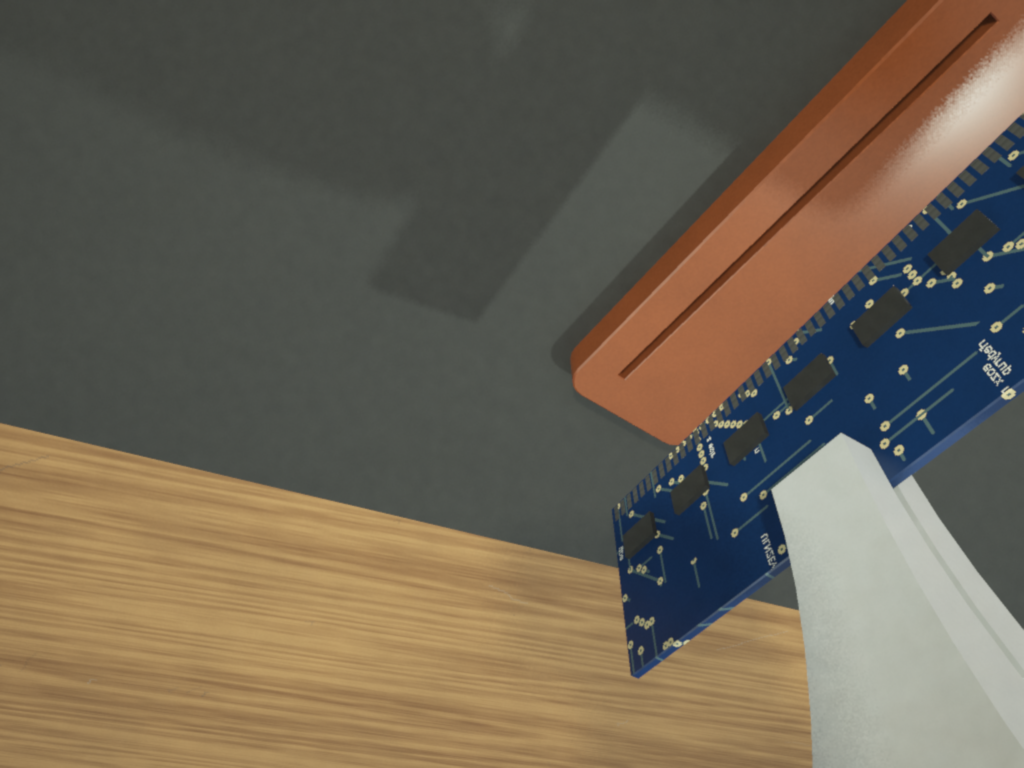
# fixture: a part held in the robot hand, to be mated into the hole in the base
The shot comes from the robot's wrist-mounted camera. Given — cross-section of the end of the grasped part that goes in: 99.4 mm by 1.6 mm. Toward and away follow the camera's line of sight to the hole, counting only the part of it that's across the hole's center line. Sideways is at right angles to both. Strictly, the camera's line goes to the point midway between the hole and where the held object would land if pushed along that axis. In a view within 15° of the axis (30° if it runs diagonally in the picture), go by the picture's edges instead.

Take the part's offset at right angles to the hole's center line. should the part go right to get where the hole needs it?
yes
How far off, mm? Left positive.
6.8 mm
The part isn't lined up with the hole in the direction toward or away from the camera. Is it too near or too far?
Too near
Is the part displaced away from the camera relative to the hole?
No
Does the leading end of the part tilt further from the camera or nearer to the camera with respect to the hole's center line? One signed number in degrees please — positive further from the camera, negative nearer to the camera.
2.3
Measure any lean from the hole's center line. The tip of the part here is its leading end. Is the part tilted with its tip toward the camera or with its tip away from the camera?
It's tilted 2.3° with its tip away from the camera.
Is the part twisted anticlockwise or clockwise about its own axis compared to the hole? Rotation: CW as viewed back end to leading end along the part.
anticlockwise
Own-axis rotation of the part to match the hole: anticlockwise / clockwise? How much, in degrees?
clockwise, 3.6°
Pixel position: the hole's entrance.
(777, 226)
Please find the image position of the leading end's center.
(793, 338)
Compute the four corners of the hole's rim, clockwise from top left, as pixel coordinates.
(623, 370), (980, 23), (987, 31), (630, 374)
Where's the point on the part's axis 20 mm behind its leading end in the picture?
(831, 415)
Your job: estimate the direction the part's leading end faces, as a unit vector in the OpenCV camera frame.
[0.02, -0.61, 0.79]
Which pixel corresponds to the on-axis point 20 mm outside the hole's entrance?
(806, 276)
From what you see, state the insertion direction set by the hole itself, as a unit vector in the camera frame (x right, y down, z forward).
[0.00, -0.63, 0.77]
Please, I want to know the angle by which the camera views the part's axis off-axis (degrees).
38.4°
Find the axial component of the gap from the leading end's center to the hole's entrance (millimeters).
41.2 mm
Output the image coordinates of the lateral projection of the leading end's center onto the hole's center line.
(844, 342)
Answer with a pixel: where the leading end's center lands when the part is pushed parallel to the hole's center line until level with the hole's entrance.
(736, 223)
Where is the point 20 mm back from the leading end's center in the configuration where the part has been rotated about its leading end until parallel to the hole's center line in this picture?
(833, 418)
